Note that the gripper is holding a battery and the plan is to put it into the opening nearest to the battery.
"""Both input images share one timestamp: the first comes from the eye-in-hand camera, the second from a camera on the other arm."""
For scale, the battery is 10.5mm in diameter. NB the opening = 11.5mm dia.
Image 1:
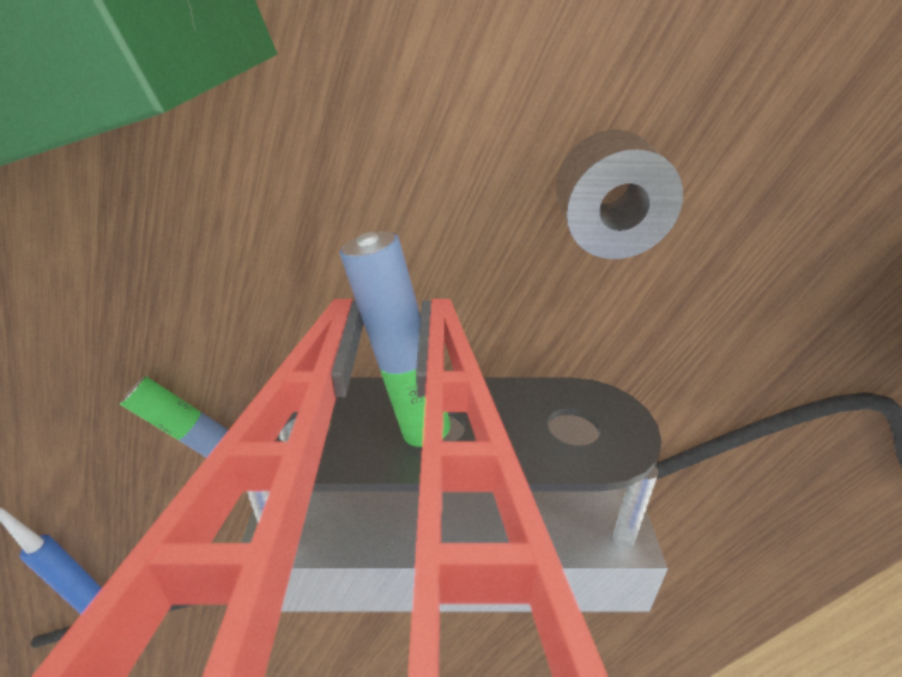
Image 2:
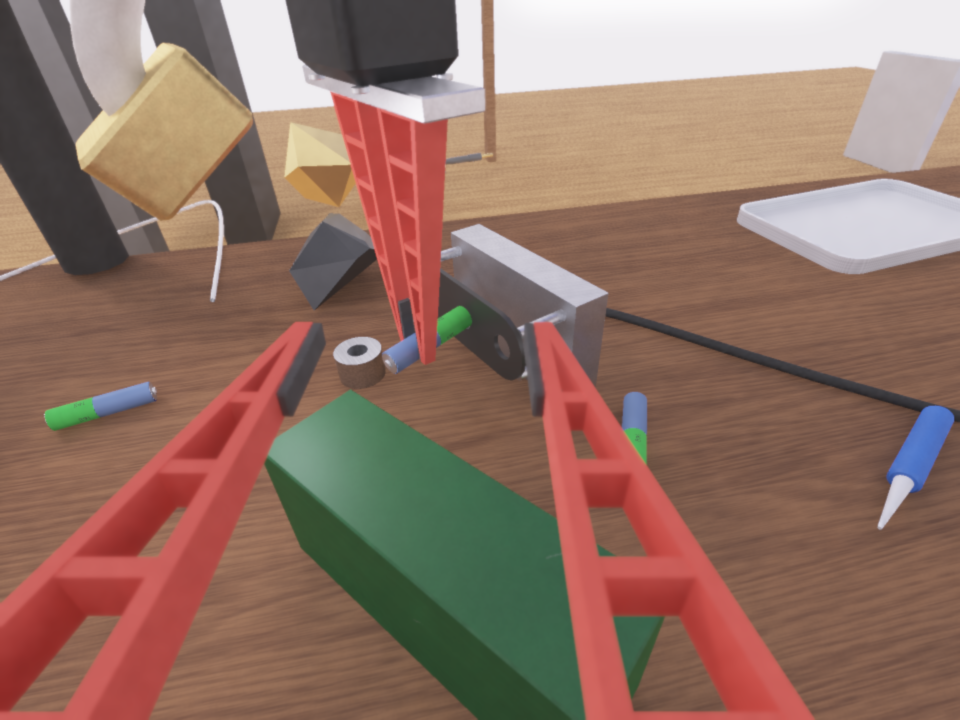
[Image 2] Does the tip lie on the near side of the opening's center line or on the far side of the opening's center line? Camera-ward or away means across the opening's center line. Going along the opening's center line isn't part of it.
near side
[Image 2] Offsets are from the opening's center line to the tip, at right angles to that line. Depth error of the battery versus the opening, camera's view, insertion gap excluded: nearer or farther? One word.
nearer
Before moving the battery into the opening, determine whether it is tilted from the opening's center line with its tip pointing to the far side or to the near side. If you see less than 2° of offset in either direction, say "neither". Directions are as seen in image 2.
far side
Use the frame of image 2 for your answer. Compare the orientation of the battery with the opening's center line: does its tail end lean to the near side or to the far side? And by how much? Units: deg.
near side, 8°
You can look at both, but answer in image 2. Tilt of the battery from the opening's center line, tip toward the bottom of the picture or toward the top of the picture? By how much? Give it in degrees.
up, 9°
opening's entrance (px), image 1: (439, 425)
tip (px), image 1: (427, 430)
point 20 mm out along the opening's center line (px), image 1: (437, 353)
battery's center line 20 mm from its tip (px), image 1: (403, 355)
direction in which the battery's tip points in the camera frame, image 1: [0.21, 0.82, 0.53]
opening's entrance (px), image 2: (463, 317)
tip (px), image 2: (464, 316)
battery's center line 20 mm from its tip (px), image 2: (432, 336)
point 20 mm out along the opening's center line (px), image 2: (426, 332)
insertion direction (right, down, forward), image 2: [0.82, -0.37, 0.43]
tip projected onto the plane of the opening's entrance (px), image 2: (466, 315)
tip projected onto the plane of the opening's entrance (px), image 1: (427, 434)
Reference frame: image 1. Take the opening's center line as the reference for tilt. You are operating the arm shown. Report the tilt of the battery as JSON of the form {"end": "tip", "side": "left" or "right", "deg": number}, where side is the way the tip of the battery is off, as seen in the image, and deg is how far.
{"end": "tip", "side": "right", "deg": 12}
